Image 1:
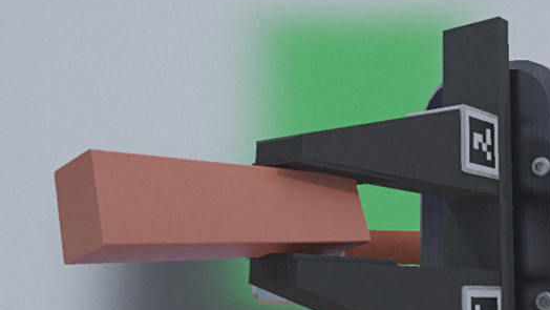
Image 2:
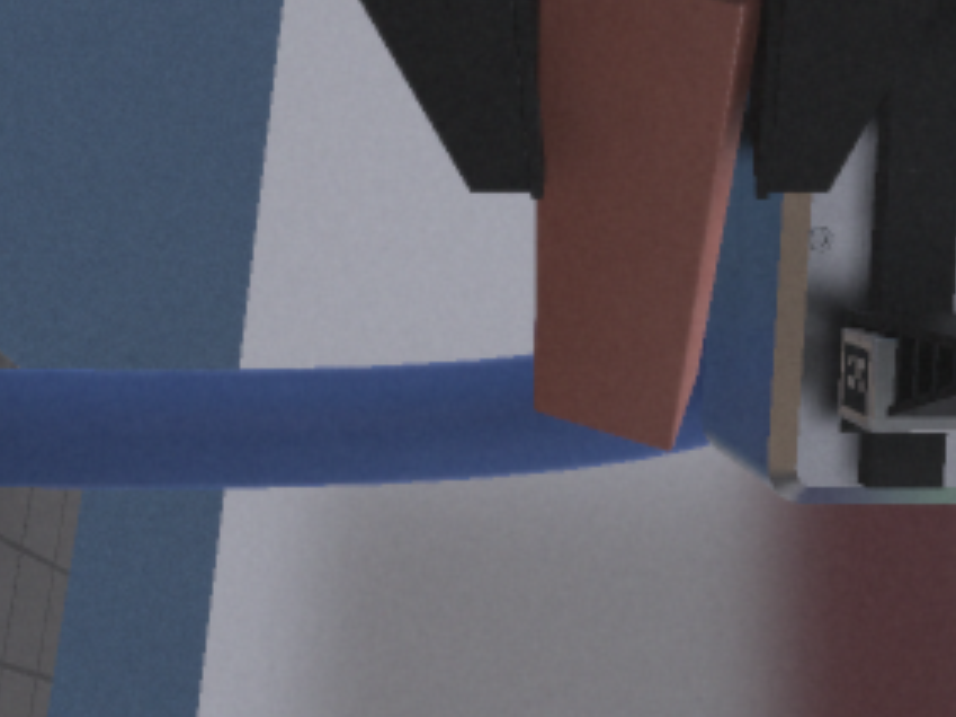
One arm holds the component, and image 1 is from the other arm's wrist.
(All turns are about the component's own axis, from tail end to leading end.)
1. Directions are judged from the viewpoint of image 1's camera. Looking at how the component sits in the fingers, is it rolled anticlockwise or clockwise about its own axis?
Anticlockwise
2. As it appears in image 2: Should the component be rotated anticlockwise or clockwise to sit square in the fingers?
Anticlockwise
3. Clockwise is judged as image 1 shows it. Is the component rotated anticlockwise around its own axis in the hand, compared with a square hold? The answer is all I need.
Yes
